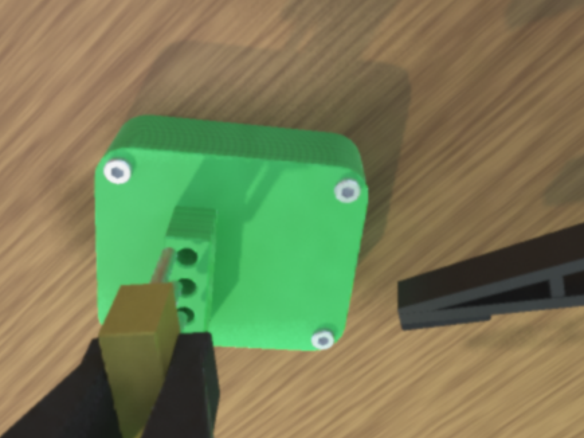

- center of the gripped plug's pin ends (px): (177, 302)
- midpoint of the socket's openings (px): (184, 302)
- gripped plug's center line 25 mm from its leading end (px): (147, 395)
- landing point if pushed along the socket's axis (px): (182, 280)
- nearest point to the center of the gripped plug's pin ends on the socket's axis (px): (179, 324)

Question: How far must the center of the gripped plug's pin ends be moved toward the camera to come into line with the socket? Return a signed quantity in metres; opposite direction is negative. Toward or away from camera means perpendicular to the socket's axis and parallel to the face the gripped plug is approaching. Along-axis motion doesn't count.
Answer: -0.0057

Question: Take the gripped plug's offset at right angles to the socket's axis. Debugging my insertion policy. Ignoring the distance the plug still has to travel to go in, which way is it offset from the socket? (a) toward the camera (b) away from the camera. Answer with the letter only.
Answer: a

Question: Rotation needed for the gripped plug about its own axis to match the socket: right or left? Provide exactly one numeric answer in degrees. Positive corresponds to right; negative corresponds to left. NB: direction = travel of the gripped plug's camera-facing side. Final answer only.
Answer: +9.6

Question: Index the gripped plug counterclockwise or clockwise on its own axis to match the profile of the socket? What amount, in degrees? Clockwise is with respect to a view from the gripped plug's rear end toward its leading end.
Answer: clockwise, 9.6 degrees

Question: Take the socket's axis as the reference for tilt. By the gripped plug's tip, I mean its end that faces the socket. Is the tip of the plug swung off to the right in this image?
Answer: Yes.

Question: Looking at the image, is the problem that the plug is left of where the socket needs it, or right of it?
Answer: It's left of it.

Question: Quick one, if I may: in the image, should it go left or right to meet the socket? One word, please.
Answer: right
